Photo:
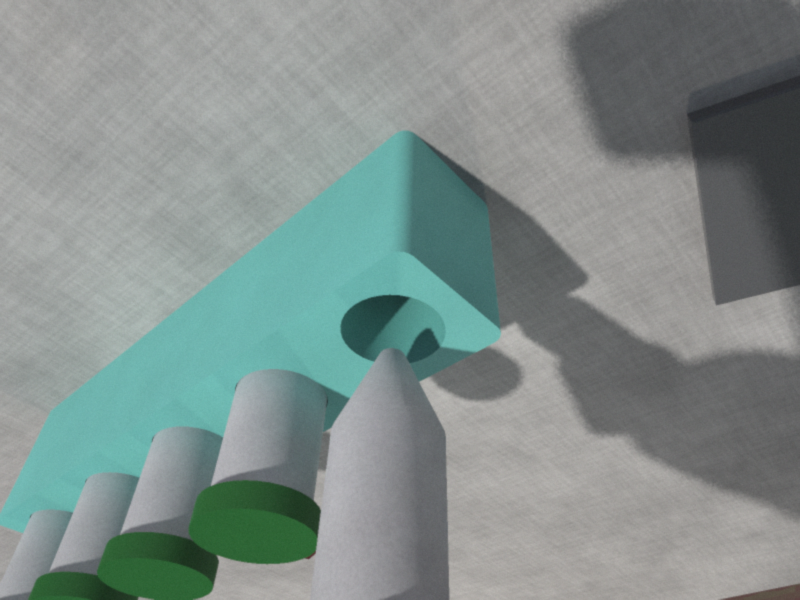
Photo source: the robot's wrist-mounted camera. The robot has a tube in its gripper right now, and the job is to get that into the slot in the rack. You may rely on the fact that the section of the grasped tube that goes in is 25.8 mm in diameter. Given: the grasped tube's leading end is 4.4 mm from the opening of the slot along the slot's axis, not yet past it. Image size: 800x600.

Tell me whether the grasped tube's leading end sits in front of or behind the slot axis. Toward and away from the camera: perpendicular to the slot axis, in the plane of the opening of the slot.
Behind
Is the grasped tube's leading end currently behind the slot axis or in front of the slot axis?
Behind
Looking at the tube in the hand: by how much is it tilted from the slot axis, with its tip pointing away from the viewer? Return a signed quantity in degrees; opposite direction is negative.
0.0
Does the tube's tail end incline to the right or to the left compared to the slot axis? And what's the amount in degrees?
0.0°
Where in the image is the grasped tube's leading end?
(392, 356)
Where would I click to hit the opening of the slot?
(392, 331)
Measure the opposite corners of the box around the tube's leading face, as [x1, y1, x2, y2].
[379, 348, 405, 364]
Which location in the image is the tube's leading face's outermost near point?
(392, 348)
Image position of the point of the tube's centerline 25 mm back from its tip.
(387, 443)
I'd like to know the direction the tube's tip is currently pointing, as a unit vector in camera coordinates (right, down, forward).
[0.03, -0.72, 0.70]
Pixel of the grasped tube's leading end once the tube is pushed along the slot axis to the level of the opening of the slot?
(392, 342)
